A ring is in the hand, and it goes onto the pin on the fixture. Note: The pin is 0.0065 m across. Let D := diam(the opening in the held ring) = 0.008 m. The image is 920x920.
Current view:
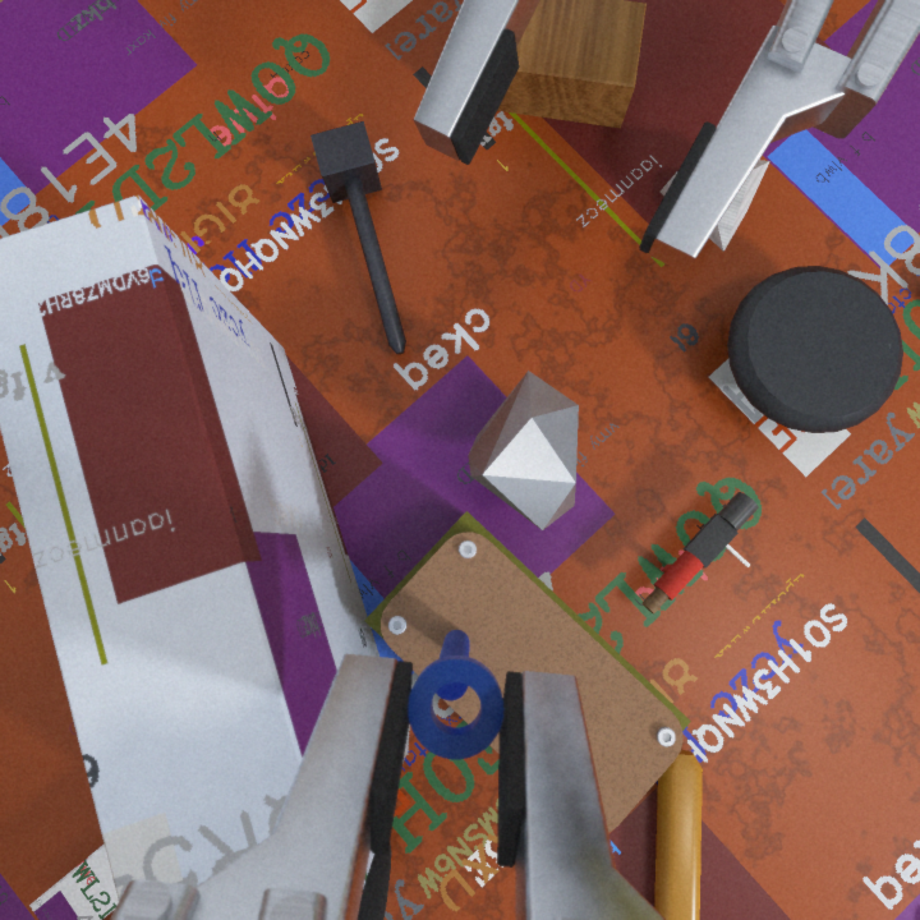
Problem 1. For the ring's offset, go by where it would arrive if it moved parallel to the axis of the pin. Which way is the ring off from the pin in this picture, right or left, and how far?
Right, 1.3 mm

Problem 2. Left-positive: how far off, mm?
-1.3 mm

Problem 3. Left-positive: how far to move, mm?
1.3 mm

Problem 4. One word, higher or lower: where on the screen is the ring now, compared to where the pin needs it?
lower
